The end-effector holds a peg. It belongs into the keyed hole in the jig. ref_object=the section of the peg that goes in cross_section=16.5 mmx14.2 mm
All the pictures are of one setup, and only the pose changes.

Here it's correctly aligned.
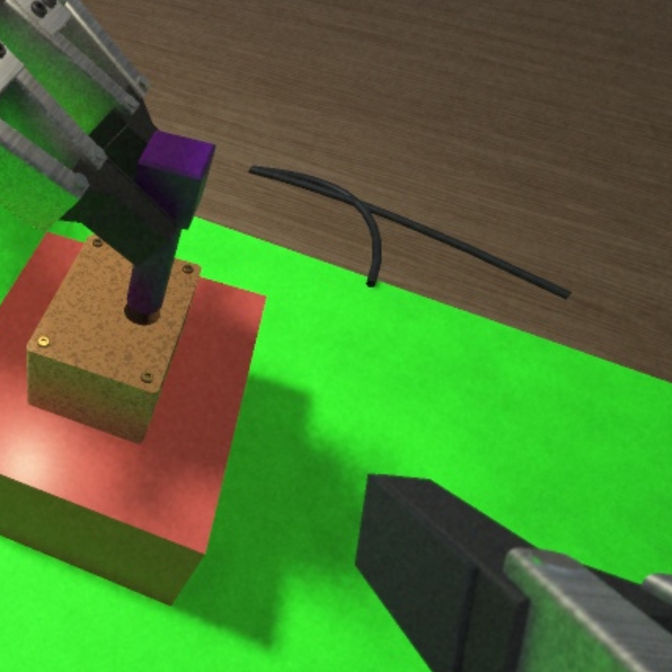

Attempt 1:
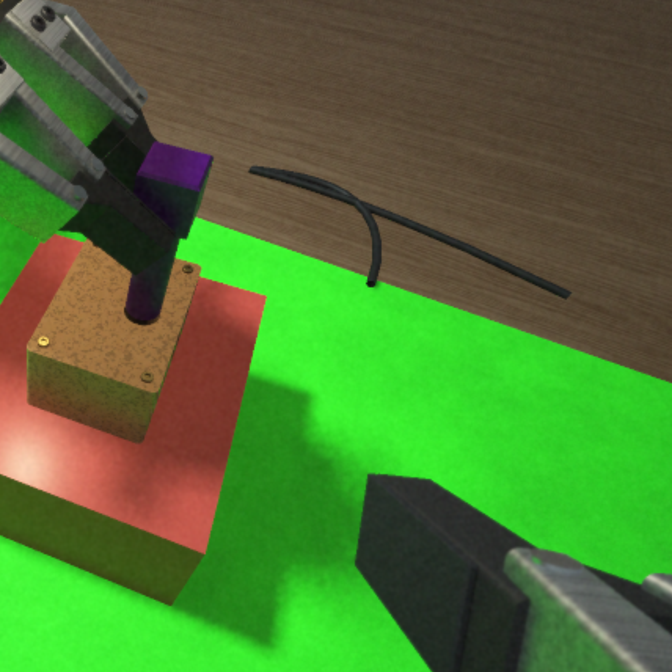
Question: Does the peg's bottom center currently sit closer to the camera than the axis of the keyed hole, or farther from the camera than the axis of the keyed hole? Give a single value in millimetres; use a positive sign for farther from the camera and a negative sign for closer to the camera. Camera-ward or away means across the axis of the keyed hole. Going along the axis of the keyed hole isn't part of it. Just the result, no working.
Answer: 0

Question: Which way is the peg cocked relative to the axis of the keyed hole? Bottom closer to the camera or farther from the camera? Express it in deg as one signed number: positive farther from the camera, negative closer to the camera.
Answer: 0

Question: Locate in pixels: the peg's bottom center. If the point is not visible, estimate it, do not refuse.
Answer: (142, 308)

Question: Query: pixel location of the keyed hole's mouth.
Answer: (142, 311)

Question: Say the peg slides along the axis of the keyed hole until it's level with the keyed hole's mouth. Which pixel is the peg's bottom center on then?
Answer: (142, 311)

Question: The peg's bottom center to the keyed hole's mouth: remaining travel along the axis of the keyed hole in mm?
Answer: 2 mm

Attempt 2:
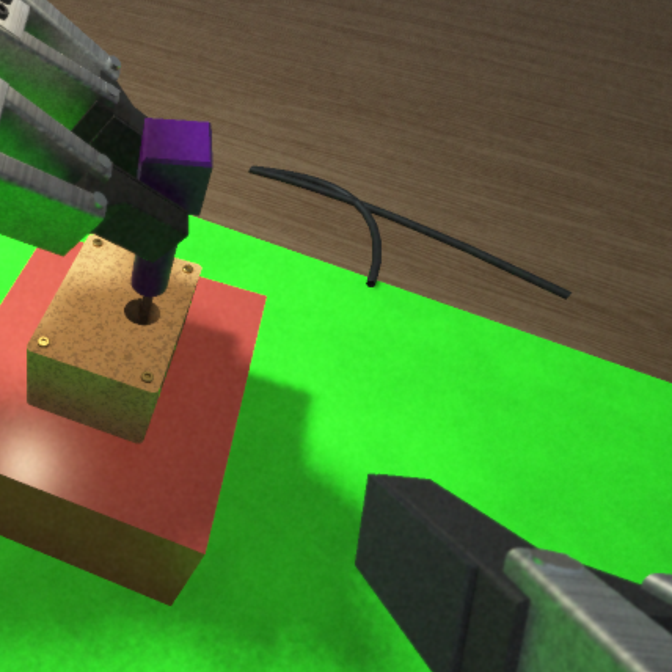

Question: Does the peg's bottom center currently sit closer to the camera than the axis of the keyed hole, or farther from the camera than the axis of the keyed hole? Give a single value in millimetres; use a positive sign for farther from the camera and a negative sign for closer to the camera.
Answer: 2

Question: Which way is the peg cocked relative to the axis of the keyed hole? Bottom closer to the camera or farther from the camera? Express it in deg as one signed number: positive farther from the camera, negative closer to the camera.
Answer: 7

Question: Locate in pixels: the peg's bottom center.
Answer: (148, 283)

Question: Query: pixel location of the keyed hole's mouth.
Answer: (142, 311)

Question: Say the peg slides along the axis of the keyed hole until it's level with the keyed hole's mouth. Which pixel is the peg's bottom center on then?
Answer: (143, 307)

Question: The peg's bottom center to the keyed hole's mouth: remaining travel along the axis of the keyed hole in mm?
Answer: 14 mm

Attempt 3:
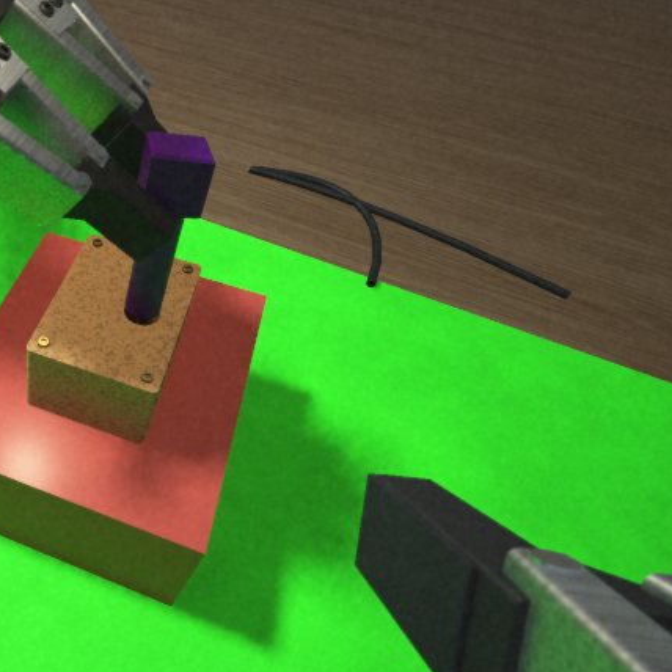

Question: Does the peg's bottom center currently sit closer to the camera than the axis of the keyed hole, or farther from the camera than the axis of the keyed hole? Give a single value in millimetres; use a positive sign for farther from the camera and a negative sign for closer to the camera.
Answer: -2

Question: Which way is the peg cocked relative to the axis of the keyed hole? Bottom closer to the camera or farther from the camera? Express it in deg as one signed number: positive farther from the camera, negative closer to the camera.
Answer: -10

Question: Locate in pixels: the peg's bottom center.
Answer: (142, 308)

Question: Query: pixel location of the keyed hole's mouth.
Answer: (142, 311)

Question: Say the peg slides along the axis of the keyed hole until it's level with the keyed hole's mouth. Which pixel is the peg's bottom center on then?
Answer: (140, 315)

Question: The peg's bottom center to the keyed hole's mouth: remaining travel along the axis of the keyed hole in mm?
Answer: 4 mm

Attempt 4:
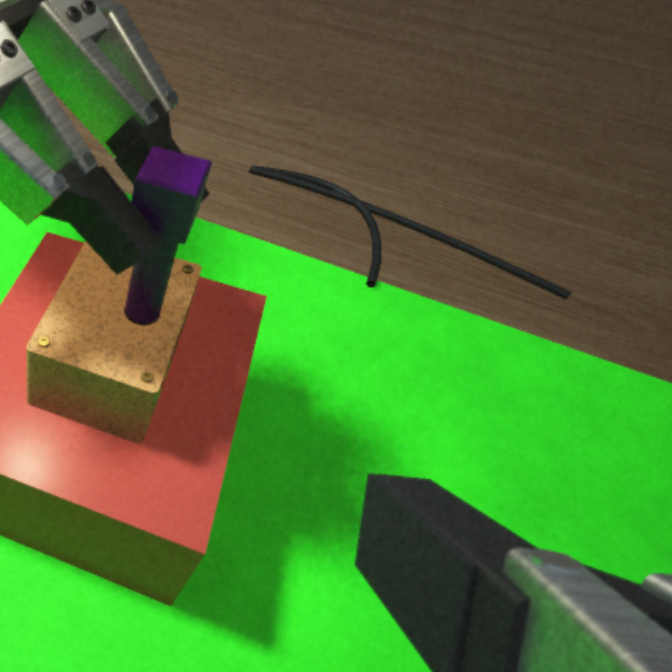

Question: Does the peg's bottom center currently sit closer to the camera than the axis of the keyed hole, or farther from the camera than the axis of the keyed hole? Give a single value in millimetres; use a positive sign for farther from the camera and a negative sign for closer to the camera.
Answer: 0

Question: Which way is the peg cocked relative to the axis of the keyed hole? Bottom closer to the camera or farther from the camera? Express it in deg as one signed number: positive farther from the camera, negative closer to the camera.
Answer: 0

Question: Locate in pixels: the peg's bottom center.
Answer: (142, 311)

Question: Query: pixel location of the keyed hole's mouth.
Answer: (142, 311)

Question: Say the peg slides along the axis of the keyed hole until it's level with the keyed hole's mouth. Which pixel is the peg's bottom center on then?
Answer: (142, 311)

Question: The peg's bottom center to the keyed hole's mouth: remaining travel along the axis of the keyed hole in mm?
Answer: 0 mm

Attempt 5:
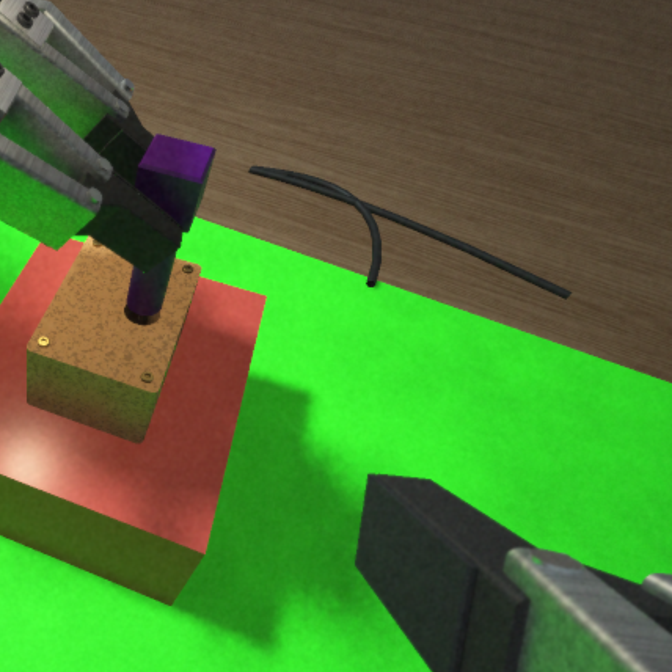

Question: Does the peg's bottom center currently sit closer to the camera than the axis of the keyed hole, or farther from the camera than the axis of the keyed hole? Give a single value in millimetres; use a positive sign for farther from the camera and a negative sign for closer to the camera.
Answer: 0

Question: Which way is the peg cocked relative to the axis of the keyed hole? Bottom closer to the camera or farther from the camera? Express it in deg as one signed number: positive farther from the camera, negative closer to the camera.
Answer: 0

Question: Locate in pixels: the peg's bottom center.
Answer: (144, 303)

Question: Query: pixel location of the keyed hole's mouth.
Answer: (142, 311)

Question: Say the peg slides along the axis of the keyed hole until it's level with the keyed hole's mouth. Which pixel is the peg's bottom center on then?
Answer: (142, 312)

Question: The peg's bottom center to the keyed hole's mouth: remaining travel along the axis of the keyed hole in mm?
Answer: 5 mm

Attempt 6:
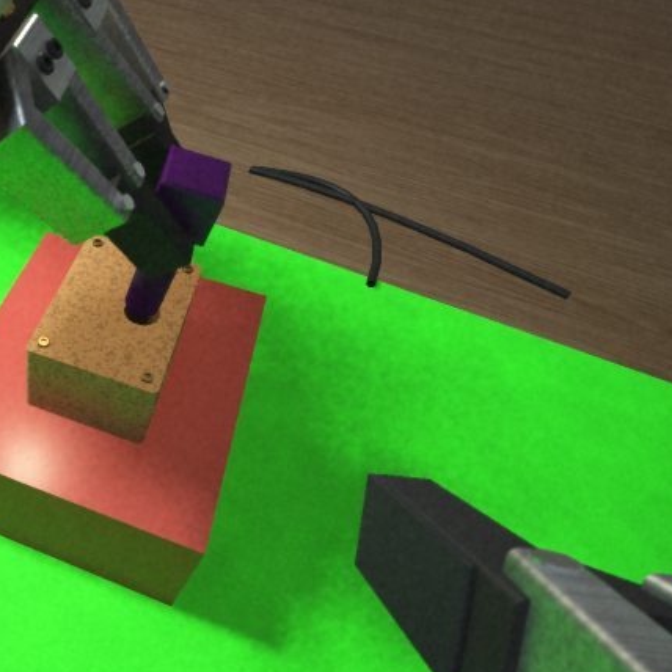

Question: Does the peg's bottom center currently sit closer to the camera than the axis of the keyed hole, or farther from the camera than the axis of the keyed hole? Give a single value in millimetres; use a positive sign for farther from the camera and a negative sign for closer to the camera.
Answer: 2

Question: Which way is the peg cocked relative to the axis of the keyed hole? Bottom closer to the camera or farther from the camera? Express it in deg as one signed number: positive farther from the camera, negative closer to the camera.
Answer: 4

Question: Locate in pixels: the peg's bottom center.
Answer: (141, 303)

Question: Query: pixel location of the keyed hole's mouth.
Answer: (142, 311)

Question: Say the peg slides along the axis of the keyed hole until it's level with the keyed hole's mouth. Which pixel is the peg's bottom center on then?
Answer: (140, 308)

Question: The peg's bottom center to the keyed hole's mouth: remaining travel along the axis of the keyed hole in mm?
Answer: 3 mm

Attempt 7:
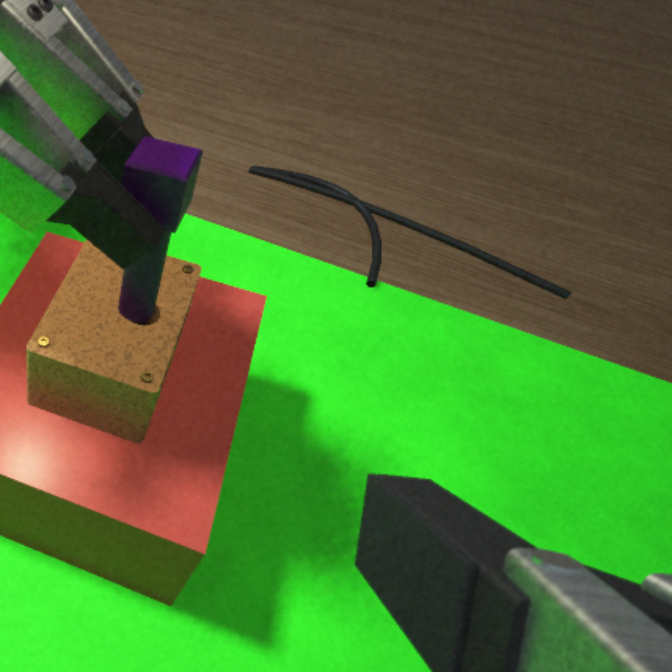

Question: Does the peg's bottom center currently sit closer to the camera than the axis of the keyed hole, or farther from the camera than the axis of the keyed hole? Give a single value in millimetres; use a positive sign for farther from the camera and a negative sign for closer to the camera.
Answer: -3

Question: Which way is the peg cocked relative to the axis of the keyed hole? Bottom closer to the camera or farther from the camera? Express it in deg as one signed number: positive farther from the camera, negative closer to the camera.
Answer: -4

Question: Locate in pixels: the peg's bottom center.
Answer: (135, 310)

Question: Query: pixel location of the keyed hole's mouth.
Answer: (142, 311)

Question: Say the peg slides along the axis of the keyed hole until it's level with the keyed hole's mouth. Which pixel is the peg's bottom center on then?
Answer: (134, 316)

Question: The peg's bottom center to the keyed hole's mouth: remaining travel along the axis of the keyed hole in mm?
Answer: 3 mm
